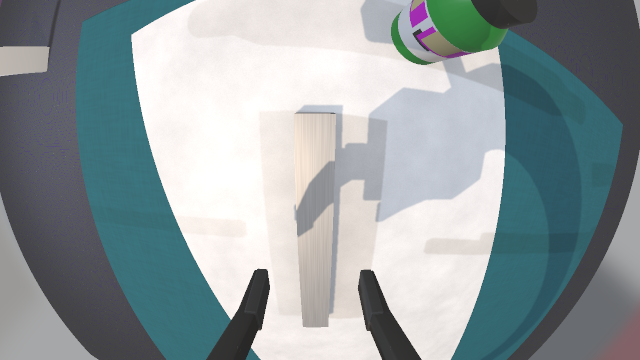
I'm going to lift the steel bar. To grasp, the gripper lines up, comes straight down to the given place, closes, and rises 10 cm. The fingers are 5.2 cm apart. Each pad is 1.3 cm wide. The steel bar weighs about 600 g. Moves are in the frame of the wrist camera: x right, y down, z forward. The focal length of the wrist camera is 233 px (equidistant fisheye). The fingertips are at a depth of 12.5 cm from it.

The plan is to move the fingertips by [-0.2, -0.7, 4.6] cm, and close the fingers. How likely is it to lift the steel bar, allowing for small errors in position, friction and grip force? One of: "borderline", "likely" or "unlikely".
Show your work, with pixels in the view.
Open fingertips: [278, 245] and [346, 246]
Their height above the table: 1.0 cm
Way in: clear.
The fingers overlap it by 0.6 cm from their tips.
Width at the pads: 2.4 cm
Once gripped, the pads press on it head-on.
Weight: about 600 g
Center of mass: [314, 245], 0.1 cm horizontally from the middle of where it's gripped
The pads can hold that.
Answer: likely

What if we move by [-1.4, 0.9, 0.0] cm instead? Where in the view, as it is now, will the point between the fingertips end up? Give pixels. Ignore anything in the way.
[290, 293]

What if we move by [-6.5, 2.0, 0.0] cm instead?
[213, 300]
